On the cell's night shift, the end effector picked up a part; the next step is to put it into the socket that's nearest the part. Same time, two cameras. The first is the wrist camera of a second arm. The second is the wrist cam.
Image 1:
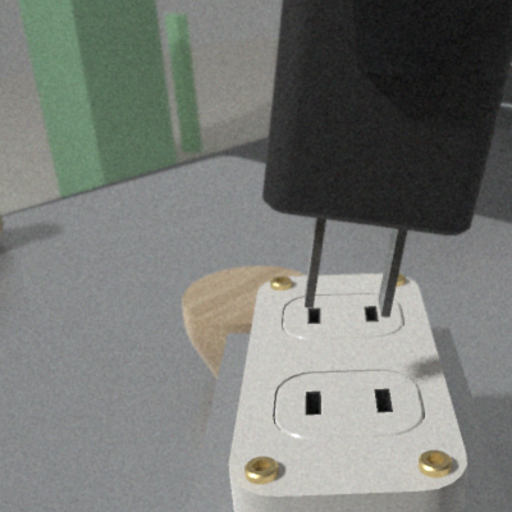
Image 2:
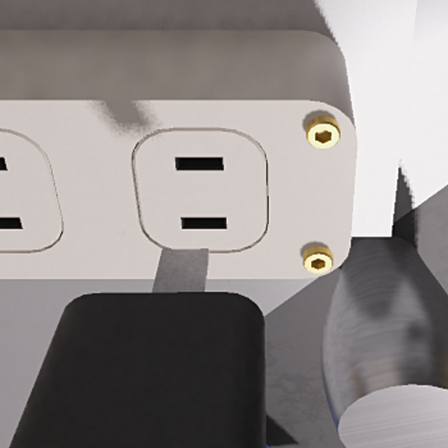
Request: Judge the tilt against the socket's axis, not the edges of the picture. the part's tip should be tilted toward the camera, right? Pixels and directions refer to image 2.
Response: yes
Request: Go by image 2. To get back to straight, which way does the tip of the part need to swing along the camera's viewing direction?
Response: Toward the camera
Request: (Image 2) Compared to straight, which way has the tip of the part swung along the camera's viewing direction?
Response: Away from the camera
